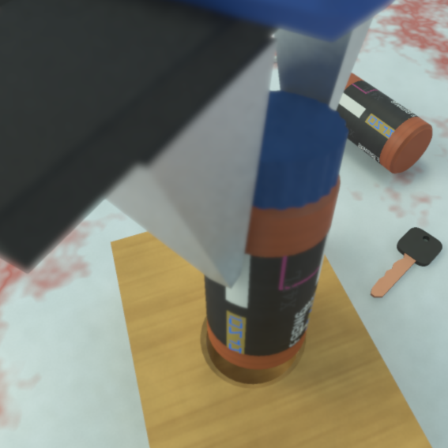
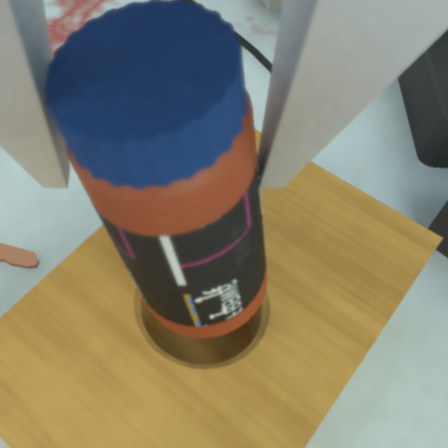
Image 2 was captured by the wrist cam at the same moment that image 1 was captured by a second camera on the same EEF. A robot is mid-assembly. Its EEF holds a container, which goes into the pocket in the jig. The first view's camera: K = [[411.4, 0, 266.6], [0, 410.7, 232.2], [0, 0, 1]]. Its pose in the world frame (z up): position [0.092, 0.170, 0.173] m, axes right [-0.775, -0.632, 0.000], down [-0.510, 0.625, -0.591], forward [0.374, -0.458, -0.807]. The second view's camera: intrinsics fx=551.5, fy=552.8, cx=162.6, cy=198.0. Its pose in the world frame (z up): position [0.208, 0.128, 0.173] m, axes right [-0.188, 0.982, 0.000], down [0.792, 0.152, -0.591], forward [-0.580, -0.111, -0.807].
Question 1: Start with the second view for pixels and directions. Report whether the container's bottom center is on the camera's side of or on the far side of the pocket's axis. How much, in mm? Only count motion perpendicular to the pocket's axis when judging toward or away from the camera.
2.0 mm to the far side
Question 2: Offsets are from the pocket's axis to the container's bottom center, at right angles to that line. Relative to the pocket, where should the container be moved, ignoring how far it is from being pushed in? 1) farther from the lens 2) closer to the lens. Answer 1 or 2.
2
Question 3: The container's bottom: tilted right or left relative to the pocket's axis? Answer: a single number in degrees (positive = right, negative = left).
11
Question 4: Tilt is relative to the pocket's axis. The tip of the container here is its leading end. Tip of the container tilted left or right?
Right
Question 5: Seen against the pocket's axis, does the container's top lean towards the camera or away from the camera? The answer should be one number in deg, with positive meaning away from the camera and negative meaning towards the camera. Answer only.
-3
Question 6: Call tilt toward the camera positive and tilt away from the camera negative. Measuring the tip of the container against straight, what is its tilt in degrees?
-3°
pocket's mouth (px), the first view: (253, 334)
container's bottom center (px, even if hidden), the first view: (256, 327)
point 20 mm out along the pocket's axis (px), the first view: (251, 311)
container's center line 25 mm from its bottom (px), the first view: (260, 282)
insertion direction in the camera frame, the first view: [0.00, 0.59, 0.81]
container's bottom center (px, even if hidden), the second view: (204, 280)
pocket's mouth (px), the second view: (201, 301)
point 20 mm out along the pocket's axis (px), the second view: (205, 268)
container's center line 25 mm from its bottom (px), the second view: (191, 236)
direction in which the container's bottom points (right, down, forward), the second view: [0.19, 0.56, 0.81]
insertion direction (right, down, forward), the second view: [0.00, 0.59, 0.81]
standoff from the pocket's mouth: 9.7 mm
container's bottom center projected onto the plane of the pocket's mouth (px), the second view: (202, 295)
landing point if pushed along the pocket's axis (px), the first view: (257, 337)
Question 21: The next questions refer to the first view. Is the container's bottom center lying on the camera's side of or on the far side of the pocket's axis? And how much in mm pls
1.4 mm to the camera's side
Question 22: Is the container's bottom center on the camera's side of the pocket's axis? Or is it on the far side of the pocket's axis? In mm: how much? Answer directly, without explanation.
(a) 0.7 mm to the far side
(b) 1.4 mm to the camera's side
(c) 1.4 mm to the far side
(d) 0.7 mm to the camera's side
b
